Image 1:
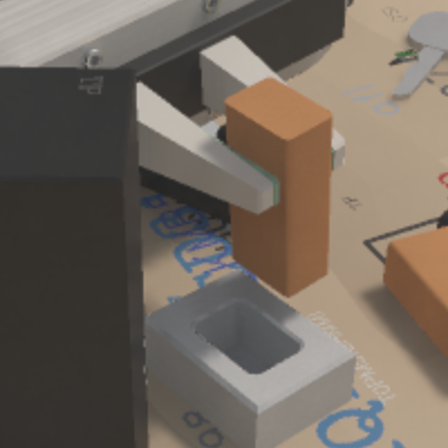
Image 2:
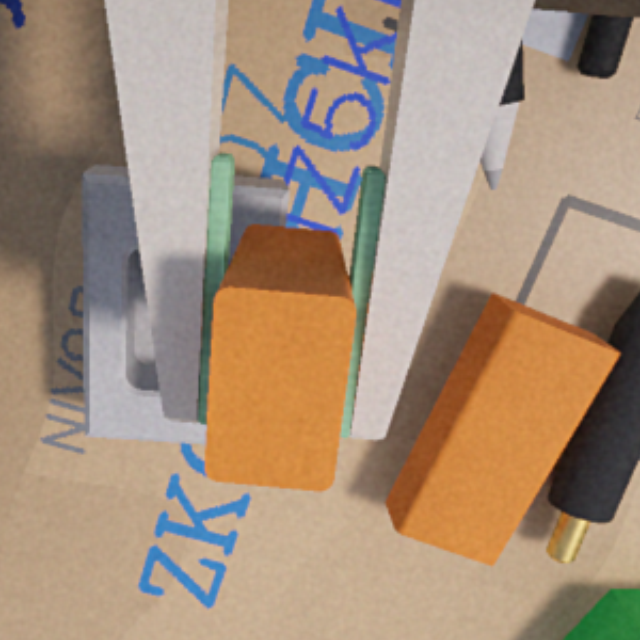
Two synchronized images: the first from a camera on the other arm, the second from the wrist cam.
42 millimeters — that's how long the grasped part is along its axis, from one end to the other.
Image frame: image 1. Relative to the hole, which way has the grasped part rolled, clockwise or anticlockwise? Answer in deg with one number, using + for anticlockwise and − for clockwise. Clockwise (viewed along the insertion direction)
0.1
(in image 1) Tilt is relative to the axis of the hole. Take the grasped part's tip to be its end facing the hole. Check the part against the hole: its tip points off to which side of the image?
Right
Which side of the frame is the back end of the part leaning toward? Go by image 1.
Left
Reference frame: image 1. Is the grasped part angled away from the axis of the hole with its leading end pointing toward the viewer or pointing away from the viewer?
away
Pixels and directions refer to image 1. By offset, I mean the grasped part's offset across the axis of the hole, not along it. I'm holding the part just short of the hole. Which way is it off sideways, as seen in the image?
Right.
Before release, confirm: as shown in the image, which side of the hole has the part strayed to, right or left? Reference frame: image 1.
Right
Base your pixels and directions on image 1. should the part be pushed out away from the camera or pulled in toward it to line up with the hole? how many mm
pulled in toward the camera, 16 mm
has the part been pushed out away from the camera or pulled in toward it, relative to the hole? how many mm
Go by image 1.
pushed out away from the camera, 16 mm
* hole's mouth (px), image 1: [247, 334]
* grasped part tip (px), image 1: [279, 264]
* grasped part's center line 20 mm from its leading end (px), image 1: [279, 194]
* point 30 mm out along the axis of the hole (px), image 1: [251, 227]
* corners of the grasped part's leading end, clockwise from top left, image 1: [229, 257], [272, 231], [331, 272], [287, 299]
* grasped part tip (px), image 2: [285, 300]
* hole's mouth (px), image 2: [176, 325]
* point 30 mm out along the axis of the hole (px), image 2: [162, 387]
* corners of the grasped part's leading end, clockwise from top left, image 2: [244, 223], [341, 231], [324, 372], [234, 364]
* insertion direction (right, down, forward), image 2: [-0.01, -0.45, 0.90]
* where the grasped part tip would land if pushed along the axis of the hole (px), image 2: [282, 287]
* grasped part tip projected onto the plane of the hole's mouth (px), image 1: [278, 292]
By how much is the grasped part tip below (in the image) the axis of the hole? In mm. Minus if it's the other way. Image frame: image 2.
-6
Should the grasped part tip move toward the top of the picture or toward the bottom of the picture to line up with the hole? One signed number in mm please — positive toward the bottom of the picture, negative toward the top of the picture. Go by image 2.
6
